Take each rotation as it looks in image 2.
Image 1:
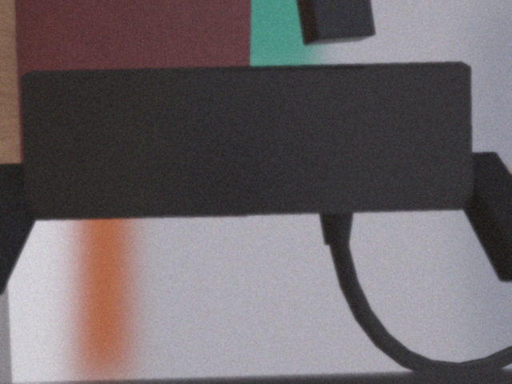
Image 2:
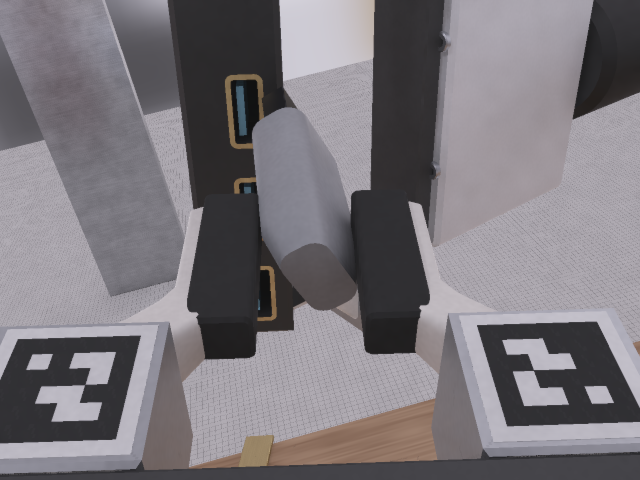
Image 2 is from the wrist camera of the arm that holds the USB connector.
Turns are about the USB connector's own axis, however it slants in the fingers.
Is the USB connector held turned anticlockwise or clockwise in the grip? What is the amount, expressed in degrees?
anticlockwise, 29°
